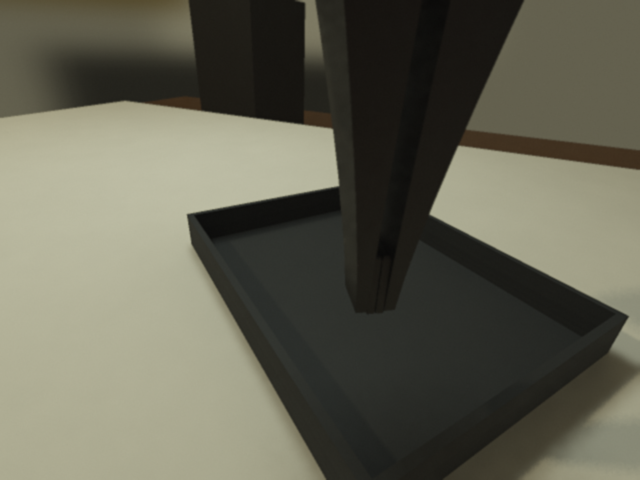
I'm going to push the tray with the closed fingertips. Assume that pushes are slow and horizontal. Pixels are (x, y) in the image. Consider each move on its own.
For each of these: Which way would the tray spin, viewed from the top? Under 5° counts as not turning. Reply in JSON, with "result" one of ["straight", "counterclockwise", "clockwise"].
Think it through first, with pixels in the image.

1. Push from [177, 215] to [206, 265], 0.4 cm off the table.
Center of mass: [362, 280]
Looking along the push, its line passes 8.0 cm right of the center of mass.
Pushing on the right turns it counterclockwise.
Answer: {"result": "counterclockwise"}

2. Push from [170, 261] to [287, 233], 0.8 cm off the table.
Center of mass: [362, 280]
Looking along the push, its line passes 7.6 cm left of the center of mass.
Pushing on the left turns it clockwise.
Answer: {"result": "clockwise"}
